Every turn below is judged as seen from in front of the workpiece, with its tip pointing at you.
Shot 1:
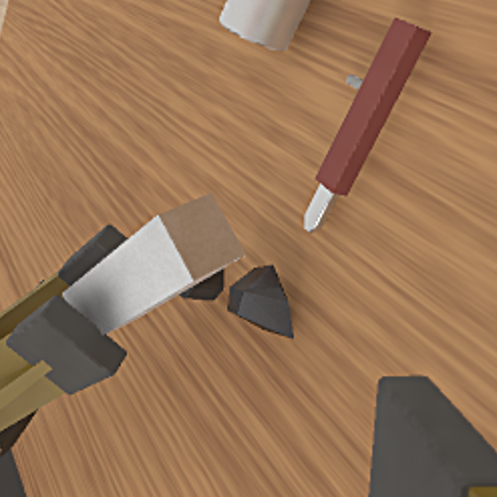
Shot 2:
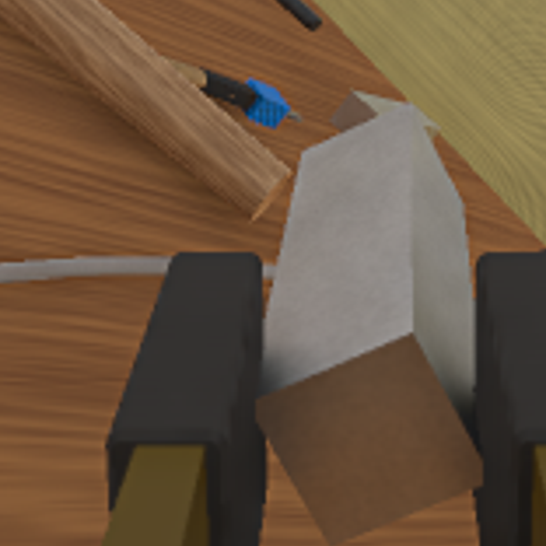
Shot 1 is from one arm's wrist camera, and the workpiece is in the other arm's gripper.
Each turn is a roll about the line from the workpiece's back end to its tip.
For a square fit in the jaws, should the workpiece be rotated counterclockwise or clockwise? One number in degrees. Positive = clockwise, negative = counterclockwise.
-26
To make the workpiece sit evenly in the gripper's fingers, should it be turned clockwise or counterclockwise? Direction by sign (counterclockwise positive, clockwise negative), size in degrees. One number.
26
